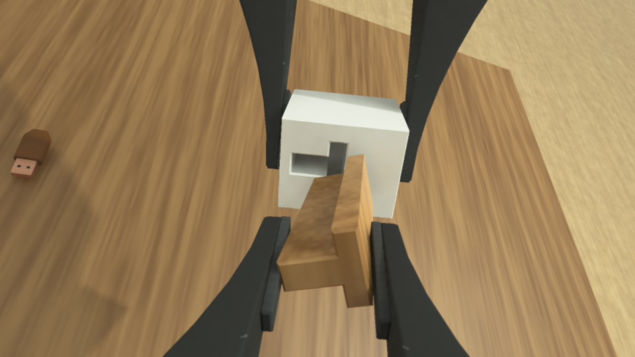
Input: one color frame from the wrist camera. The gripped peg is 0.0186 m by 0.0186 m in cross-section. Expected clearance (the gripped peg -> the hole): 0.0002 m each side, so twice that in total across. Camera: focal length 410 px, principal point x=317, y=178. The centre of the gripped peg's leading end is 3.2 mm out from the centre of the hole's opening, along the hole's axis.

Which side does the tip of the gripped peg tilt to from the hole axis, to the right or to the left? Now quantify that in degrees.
Right, 4°
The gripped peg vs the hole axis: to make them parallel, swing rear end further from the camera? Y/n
Yes
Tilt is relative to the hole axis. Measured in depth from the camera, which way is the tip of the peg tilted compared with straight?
Away from the camera
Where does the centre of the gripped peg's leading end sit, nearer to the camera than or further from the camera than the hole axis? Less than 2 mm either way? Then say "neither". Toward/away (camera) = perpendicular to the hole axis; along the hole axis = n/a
Further
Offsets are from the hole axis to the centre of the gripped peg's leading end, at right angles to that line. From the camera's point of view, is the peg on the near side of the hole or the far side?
The far side.
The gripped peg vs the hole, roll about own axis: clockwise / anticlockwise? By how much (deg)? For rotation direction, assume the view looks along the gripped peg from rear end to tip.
Anticlockwise, 17°
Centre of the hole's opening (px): x=317, y=166
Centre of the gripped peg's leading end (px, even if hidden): x=342, y=183
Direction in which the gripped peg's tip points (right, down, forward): [0.13, -0.30, 0.95]
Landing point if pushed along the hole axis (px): x=342, y=178
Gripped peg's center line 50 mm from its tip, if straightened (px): x=341, y=276
